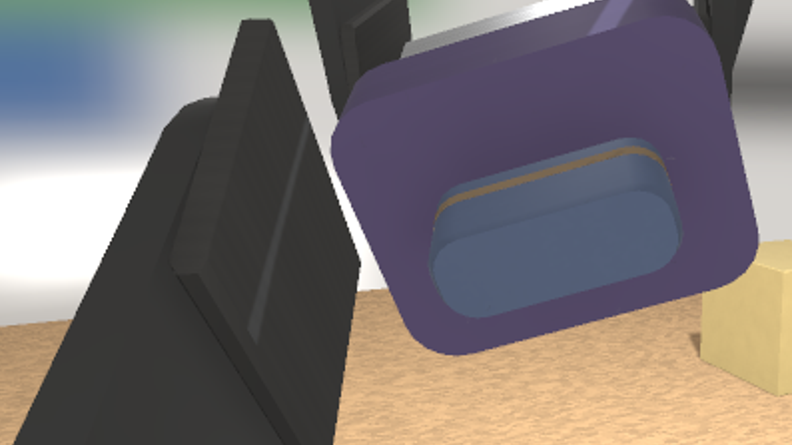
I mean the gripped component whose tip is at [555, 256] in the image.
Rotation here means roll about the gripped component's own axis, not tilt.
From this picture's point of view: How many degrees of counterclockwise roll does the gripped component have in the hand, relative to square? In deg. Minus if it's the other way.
13.0
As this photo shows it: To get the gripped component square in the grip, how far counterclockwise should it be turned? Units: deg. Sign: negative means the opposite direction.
-13.0
